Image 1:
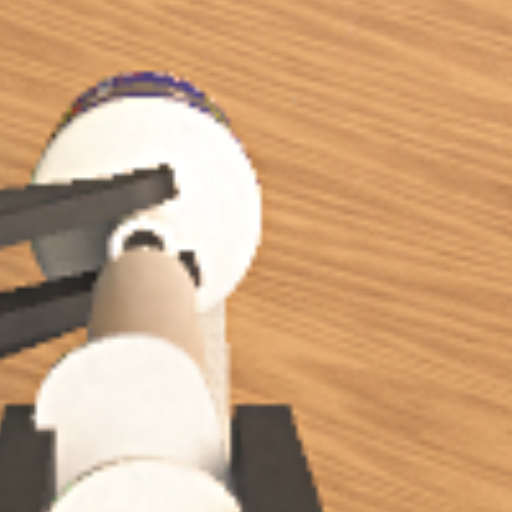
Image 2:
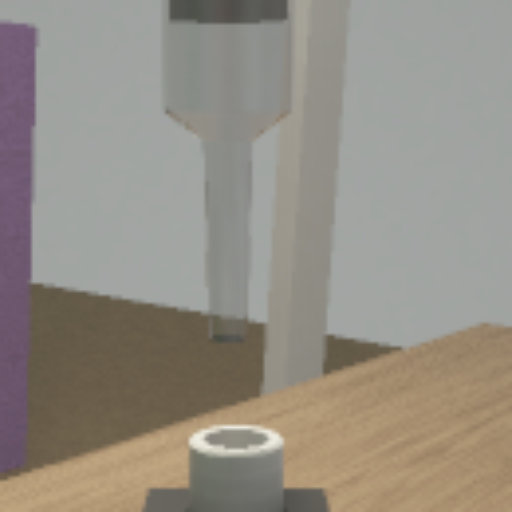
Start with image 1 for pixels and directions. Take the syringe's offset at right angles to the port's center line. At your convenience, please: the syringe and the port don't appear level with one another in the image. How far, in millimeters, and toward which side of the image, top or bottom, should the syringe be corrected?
Toward the bottom, 1 mm
